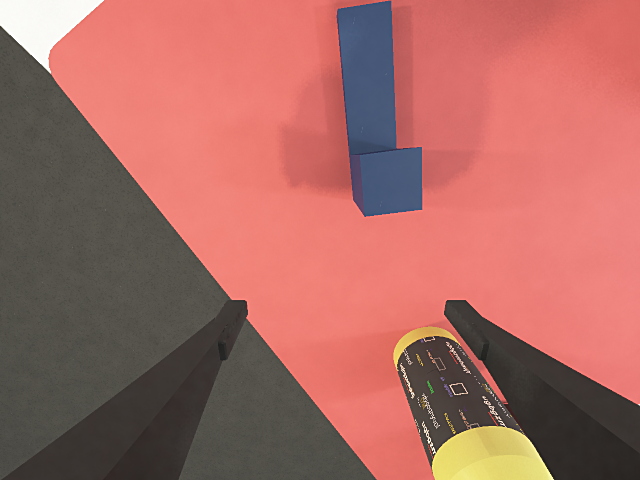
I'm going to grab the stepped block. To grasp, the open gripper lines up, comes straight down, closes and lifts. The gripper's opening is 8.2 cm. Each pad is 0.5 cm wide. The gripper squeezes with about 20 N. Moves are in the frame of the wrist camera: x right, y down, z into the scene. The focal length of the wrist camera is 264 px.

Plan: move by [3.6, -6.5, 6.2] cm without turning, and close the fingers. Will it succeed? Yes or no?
Yes

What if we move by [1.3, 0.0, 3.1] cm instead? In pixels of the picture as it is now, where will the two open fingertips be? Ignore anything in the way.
[287, 292] and [440, 292]

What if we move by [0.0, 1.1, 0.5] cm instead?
[251, 328] and [438, 328]

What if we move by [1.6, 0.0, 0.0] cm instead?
[286, 307] and [482, 307]

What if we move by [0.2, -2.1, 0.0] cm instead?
[251, 256] and [448, 256]

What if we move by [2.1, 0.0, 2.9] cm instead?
[301, 293] and [457, 293]

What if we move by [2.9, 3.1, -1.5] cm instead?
[316, 403] and [545, 403]

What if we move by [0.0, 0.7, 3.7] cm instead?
[266, 302] and [412, 301]
